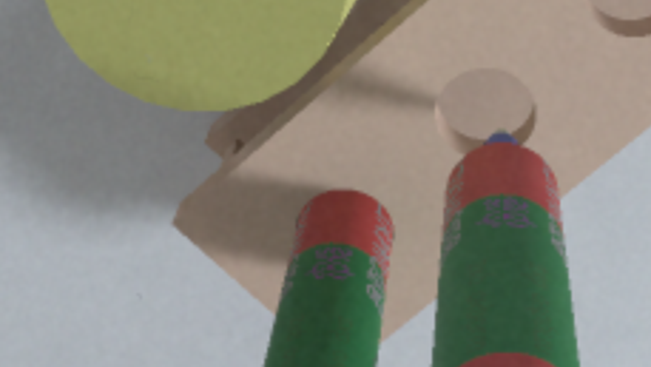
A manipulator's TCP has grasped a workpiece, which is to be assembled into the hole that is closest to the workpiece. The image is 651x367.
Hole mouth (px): (485, 114)
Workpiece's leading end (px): (500, 132)
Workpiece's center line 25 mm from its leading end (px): (501, 191)
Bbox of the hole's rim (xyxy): [435, 68, 536, 159]
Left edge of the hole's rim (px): (435, 114)
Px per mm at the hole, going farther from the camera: 5.9
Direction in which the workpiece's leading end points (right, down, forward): [-0.01, -0.25, 0.97]
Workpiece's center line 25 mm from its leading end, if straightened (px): (502, 213)
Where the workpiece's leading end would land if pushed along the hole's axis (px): (500, 116)

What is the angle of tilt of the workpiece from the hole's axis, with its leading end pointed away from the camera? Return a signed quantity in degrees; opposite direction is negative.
7

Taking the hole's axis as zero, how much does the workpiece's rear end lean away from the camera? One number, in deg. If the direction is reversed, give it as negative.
-7

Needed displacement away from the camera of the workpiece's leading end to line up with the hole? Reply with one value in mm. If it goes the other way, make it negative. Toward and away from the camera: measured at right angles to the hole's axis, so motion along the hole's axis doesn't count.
-0.4

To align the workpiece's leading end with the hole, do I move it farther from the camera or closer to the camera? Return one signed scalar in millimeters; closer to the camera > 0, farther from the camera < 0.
0.4
